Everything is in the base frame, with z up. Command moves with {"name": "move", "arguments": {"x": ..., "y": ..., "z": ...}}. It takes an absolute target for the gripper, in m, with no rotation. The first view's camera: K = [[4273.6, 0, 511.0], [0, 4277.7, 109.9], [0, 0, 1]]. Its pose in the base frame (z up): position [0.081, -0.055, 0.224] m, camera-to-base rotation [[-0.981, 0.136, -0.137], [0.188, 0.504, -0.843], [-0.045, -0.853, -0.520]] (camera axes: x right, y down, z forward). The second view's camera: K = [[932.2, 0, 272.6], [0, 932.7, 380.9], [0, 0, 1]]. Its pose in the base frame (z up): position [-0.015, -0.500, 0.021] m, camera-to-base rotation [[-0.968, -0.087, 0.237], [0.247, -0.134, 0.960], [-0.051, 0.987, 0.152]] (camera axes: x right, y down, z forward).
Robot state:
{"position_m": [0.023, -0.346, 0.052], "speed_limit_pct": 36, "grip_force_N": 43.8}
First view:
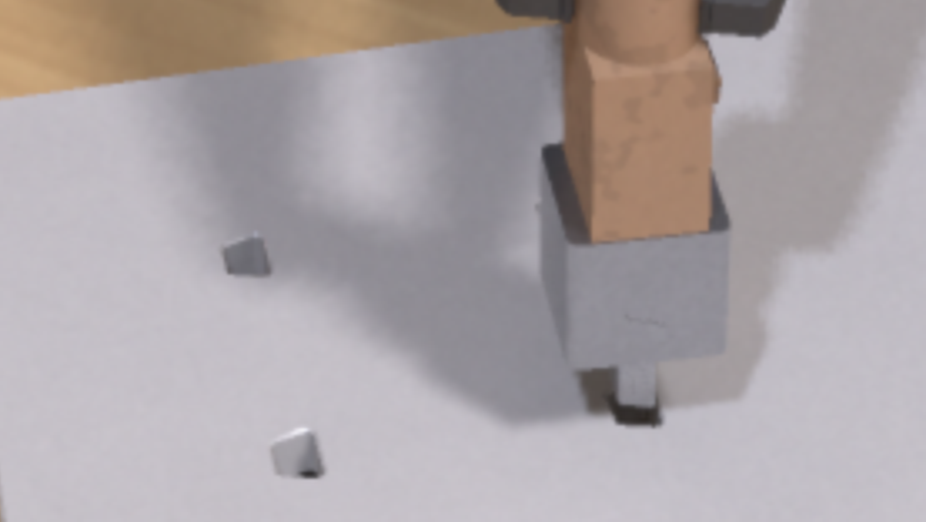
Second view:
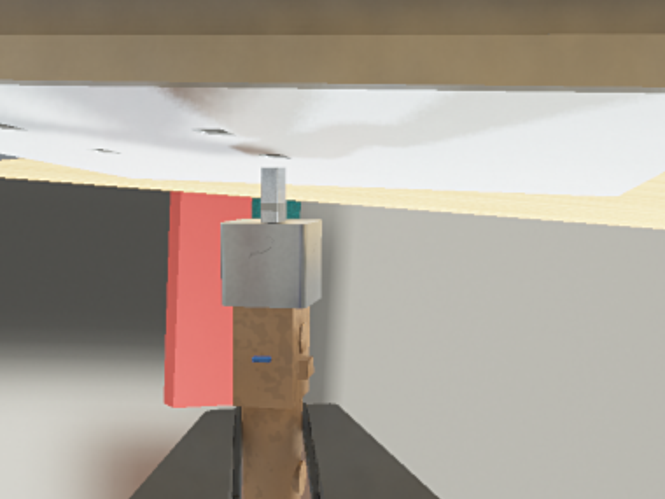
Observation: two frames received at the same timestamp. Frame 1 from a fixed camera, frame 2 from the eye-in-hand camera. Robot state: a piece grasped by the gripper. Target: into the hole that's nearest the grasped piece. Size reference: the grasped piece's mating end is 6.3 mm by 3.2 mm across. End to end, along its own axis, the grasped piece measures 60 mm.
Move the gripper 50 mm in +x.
{"name": "move", "arguments": {"x": 0.073, "y": -0.346, "z": 0.052}}
